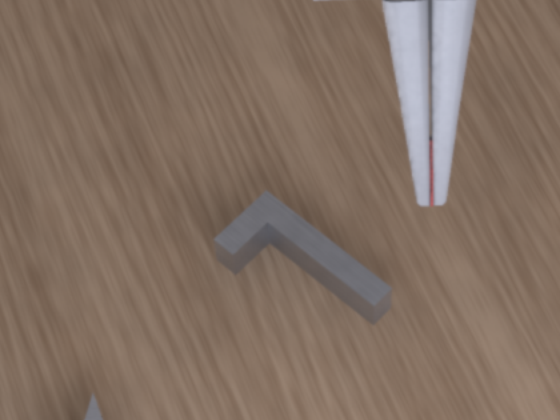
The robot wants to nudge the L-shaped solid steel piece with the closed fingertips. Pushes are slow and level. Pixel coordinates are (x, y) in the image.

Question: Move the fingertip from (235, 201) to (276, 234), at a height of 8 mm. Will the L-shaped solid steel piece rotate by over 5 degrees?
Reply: No
